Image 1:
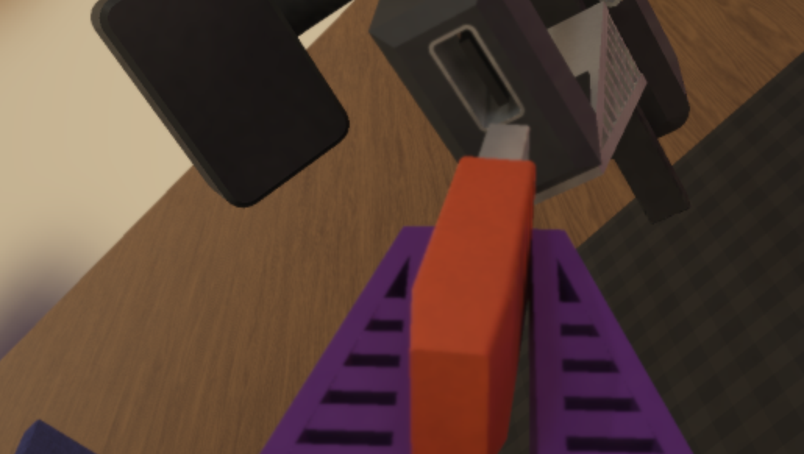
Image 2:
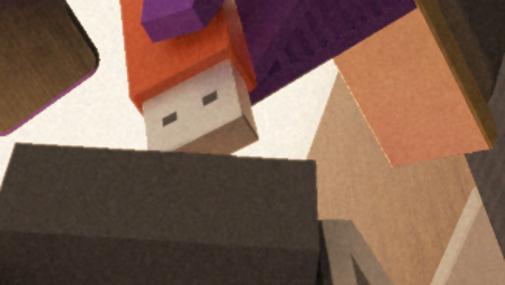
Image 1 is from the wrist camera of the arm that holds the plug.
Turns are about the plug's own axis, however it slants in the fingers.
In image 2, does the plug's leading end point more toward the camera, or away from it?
Toward

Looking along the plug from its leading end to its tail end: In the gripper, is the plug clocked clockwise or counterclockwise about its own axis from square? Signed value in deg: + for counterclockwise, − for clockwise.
0

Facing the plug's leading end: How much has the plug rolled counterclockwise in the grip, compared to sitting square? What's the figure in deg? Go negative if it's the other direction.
0
